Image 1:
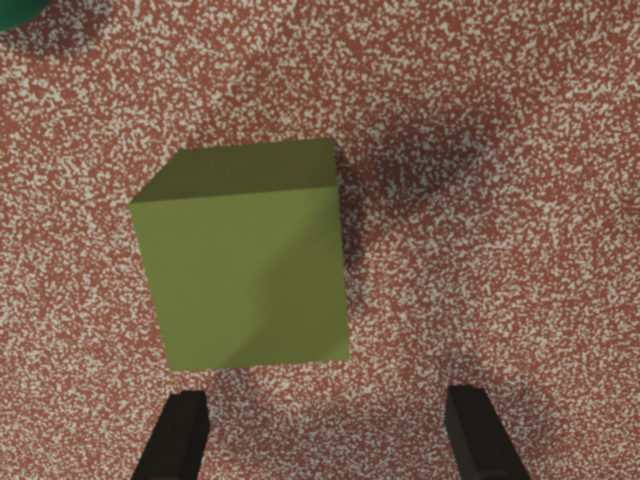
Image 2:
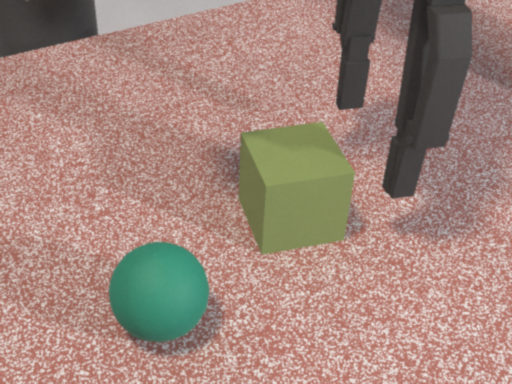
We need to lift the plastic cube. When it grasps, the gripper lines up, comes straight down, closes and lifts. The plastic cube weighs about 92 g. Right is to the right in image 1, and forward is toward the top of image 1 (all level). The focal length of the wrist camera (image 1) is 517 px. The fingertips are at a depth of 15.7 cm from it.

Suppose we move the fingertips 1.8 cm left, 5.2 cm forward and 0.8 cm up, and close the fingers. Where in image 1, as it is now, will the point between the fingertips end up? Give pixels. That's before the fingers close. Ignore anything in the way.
[254, 265]

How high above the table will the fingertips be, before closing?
4.0 cm

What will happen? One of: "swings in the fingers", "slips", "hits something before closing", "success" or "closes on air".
success

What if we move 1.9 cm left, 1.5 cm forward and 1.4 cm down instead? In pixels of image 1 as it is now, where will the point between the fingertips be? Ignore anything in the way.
[267, 338]

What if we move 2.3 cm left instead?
[252, 406]

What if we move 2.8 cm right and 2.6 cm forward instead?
[425, 336]

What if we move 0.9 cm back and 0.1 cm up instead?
[326, 433]

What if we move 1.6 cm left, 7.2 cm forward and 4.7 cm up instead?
[234, 266]
